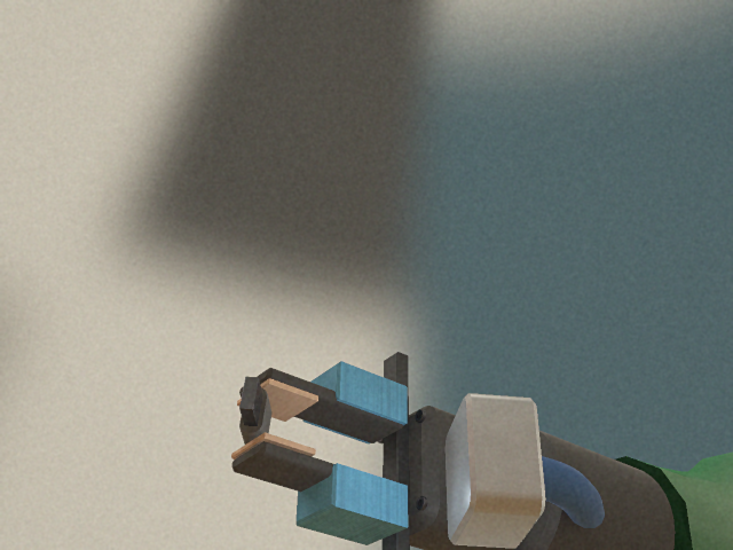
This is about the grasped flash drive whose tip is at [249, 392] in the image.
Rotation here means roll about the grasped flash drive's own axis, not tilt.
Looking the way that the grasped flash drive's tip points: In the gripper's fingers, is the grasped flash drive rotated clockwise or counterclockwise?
Counterclockwise

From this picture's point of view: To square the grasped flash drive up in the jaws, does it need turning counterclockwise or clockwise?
Counterclockwise

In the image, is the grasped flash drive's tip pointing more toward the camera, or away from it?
Toward
